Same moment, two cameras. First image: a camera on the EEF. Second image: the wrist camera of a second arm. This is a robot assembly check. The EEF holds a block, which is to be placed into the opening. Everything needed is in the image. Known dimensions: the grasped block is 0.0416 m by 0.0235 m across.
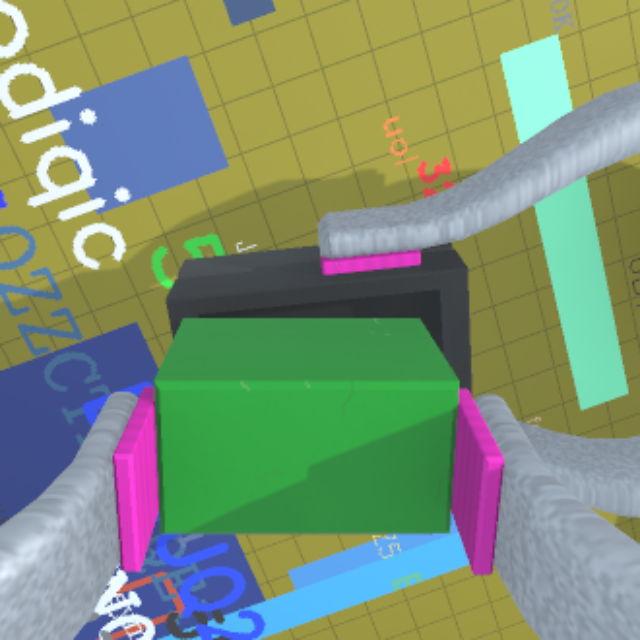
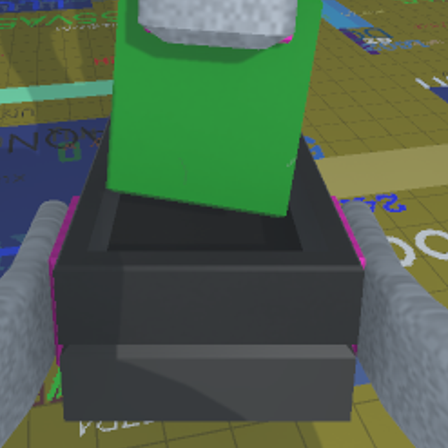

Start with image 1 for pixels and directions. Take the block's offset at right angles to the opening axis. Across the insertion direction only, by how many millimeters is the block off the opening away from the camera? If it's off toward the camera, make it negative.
-0.6 mm

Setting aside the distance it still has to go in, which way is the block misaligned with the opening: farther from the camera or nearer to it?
Nearer

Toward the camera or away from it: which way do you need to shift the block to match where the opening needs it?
Away

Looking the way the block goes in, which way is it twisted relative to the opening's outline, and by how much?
Clockwise, 7°

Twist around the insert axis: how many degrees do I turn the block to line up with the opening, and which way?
7°, counterclockwise

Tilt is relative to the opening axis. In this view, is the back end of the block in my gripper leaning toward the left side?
No

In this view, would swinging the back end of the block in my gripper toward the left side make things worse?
No

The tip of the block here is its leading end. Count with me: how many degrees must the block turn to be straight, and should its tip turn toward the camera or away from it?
6 degrees, toward the camera.

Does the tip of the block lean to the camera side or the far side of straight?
It leans to the far side, by 6°.

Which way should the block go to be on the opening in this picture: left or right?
right

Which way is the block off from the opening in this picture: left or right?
left

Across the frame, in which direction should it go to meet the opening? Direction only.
right
